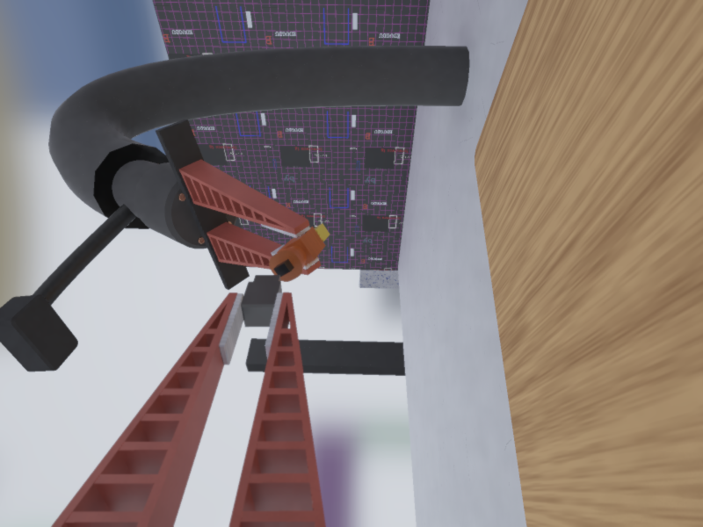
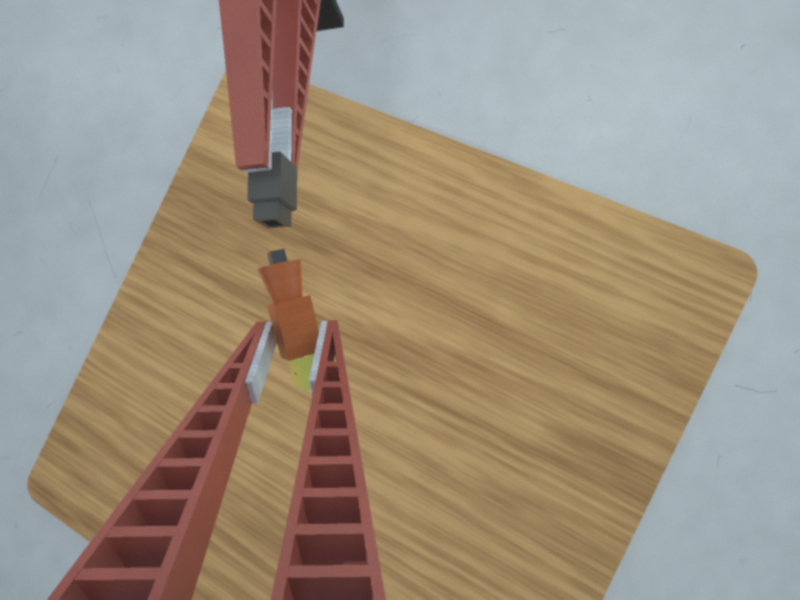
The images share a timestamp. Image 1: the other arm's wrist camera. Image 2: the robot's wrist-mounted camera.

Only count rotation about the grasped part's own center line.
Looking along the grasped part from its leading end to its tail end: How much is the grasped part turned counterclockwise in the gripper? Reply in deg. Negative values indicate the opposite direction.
+25
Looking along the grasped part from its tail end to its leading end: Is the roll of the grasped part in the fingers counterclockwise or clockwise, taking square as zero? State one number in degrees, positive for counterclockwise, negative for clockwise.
-25
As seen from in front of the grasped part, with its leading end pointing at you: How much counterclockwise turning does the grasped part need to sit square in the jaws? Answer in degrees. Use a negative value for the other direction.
-25
